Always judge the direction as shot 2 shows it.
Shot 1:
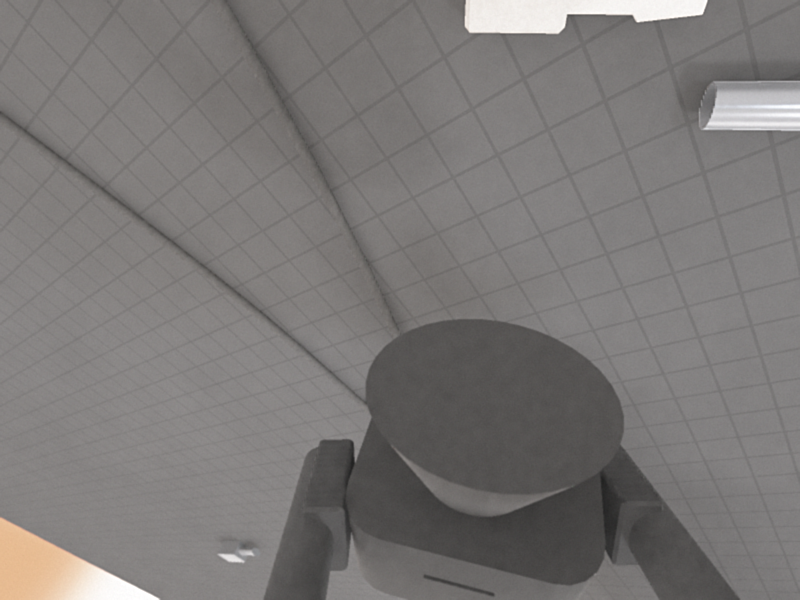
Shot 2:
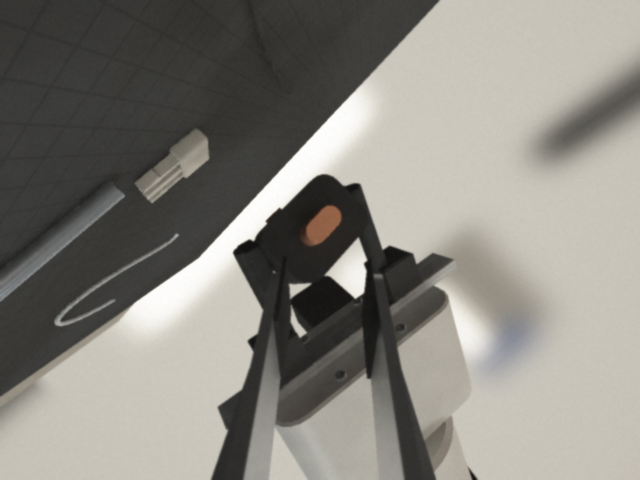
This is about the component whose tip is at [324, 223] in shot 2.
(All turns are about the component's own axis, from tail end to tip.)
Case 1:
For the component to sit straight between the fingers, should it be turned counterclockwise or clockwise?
clockwise
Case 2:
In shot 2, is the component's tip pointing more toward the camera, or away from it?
toward
